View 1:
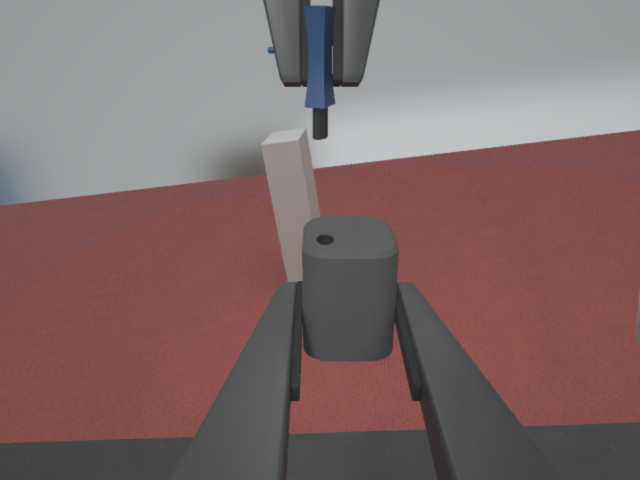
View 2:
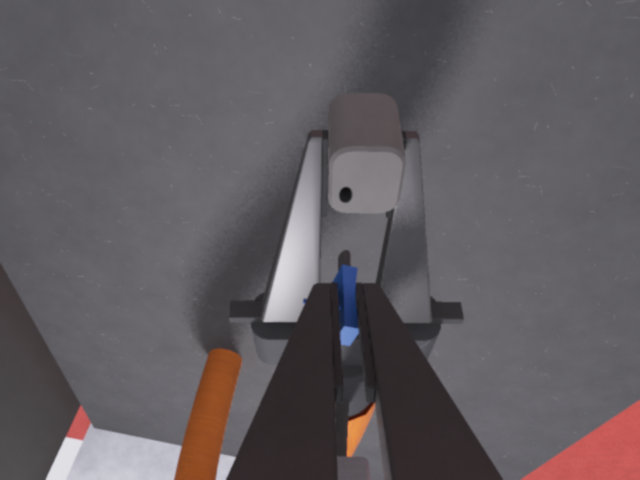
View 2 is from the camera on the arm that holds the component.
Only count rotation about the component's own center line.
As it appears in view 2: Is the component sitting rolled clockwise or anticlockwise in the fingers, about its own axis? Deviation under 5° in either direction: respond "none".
Clockwise

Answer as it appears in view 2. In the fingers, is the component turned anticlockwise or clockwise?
Clockwise

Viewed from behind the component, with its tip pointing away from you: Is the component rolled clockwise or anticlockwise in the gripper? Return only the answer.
Clockwise
